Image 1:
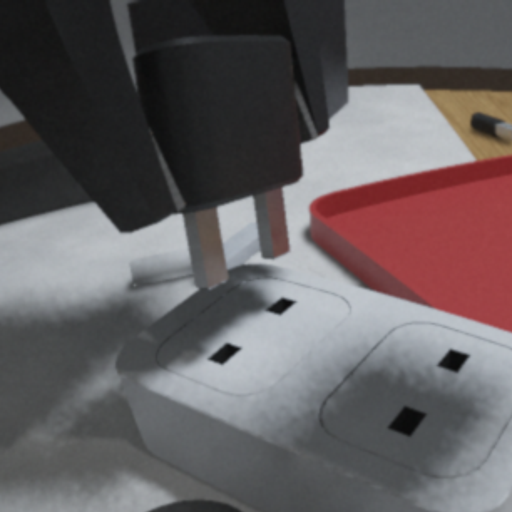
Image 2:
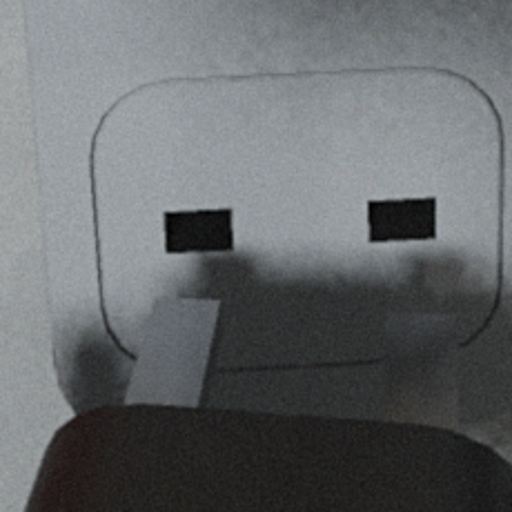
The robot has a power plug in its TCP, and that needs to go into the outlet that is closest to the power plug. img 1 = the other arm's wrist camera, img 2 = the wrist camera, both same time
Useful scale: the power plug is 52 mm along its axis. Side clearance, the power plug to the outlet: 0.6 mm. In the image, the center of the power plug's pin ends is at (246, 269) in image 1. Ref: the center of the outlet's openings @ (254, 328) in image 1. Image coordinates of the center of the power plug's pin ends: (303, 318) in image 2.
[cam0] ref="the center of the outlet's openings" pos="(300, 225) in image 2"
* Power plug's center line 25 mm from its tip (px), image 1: (230, 161)
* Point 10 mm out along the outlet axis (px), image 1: (248, 293)
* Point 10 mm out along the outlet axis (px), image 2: (308, 279)
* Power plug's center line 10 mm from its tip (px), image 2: (292, 404)
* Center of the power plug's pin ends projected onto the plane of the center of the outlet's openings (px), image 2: (292, 228)
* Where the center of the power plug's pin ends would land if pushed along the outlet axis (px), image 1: (255, 326)
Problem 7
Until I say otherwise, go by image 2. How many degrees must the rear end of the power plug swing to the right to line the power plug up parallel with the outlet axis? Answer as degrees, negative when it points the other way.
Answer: 11
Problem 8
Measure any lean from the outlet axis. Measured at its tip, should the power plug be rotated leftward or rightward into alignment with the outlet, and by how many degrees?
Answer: Leftward, 11°
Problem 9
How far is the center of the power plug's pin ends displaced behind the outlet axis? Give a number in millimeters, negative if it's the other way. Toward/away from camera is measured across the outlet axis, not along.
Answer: 0.2
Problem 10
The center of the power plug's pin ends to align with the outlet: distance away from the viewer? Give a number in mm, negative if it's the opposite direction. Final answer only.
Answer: -0.2
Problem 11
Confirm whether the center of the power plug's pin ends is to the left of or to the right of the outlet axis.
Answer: Left
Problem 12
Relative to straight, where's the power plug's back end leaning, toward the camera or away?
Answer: It's leaning away from the camera.
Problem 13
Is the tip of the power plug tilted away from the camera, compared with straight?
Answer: No
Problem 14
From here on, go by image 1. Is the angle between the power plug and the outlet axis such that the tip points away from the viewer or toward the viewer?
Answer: Toward
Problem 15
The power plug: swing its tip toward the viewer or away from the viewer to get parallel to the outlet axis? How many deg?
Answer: Away, 14 degrees
